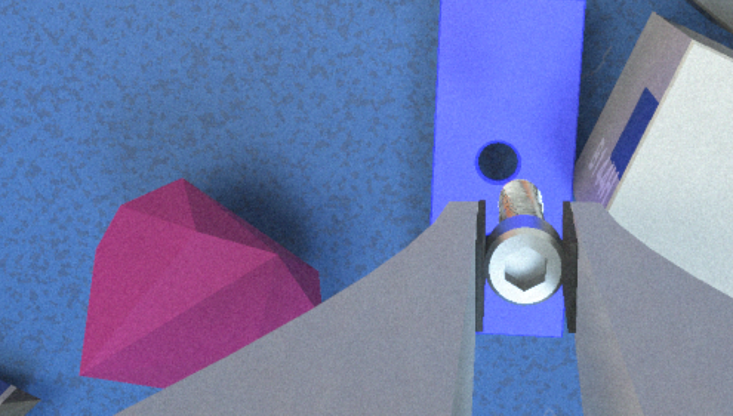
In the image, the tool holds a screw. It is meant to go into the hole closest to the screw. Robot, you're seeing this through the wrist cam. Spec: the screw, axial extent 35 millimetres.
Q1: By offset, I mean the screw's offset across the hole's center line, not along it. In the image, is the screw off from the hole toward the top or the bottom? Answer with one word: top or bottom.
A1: top

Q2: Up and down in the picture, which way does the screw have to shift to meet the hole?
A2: Down

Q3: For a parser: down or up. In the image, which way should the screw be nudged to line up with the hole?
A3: down

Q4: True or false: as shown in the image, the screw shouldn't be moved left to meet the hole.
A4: False
